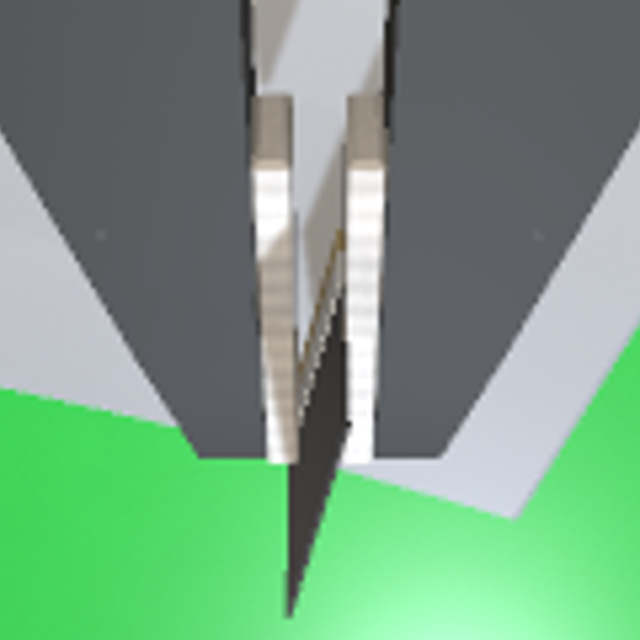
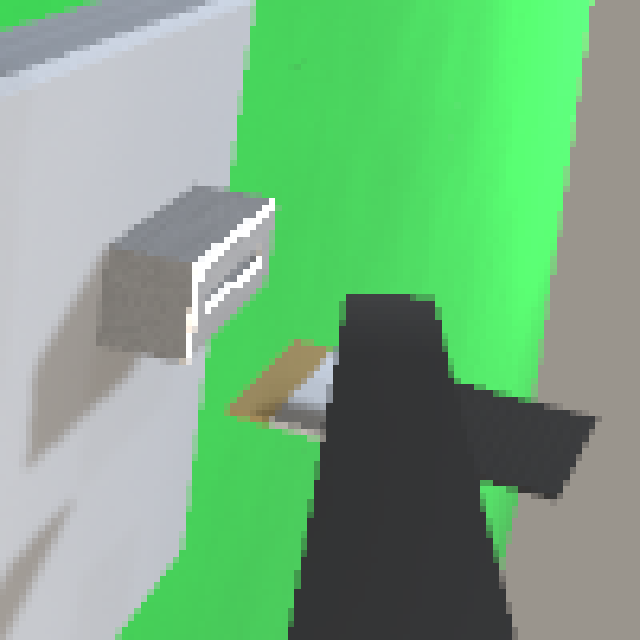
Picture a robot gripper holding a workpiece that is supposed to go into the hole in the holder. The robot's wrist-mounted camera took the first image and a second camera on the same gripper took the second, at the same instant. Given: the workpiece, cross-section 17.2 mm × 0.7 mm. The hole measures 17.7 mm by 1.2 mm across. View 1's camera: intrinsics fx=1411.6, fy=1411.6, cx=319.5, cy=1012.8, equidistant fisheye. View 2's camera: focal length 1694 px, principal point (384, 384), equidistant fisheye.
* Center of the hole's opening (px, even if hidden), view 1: (412, 323)
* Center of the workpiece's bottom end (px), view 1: (316, 317)
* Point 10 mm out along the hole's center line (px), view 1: (413, 390)
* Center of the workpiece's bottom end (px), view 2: (262, 375)
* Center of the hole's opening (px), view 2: (236, 277)
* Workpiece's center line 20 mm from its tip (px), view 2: (470, 429)
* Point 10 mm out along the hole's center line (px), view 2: (342, 299)
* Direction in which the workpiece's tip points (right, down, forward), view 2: [-0.94, -0.24, 0.22]
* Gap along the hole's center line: 4 mm
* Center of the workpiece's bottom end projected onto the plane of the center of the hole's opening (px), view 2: (223, 366)
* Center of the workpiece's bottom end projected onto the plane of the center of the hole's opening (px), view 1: (317, 293)
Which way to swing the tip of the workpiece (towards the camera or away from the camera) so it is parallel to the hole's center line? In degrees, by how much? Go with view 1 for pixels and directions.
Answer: 5.4 degrees towards
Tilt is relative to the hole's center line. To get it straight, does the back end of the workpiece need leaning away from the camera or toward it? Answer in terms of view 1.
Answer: Away from the camera
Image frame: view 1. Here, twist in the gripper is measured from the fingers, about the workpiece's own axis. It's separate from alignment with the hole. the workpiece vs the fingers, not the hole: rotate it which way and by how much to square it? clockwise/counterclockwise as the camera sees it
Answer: counterclockwise, 13.7°
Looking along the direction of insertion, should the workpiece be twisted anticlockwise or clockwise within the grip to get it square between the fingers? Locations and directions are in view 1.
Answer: anticlockwise
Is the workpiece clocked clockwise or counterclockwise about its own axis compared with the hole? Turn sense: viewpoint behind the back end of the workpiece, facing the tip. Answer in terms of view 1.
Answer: Counterclockwise
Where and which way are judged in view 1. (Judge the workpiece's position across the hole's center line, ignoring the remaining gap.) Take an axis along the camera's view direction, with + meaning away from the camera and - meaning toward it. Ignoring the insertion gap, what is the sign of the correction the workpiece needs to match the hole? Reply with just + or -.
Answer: +
